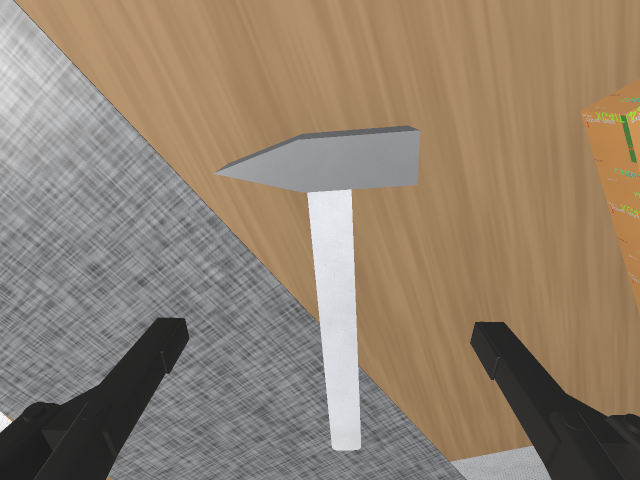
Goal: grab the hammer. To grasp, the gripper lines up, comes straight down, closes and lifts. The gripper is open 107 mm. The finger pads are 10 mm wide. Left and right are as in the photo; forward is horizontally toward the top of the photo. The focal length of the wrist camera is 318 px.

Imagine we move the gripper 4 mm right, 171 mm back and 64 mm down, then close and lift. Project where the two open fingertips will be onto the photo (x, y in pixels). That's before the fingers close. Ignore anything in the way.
[262, 447] and [400, 450]

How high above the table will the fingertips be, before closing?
11 mm

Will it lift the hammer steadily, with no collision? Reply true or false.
false
